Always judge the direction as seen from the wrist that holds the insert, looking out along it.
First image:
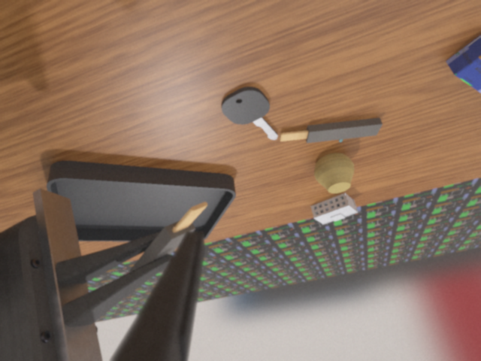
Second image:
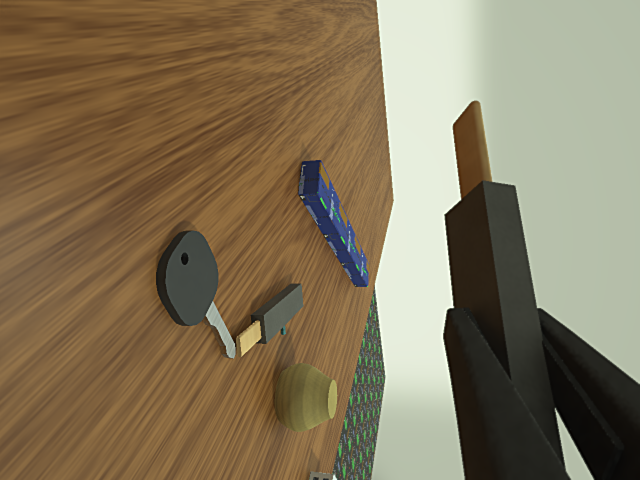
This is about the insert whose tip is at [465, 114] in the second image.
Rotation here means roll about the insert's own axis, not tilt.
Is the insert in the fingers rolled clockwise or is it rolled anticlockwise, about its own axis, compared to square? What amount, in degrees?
clockwise, 13°
